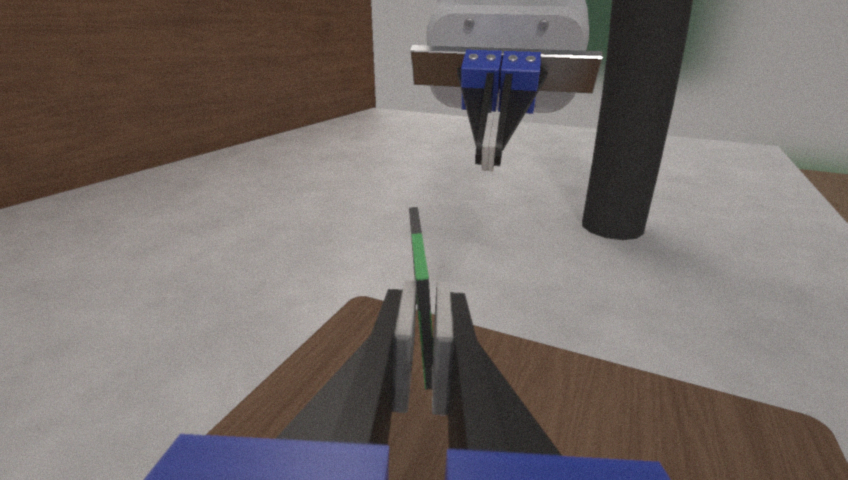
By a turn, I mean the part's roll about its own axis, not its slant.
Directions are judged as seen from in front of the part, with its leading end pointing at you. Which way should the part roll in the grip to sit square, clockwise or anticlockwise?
Anticlockwise
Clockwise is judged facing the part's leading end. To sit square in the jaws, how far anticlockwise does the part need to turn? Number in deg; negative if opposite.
6
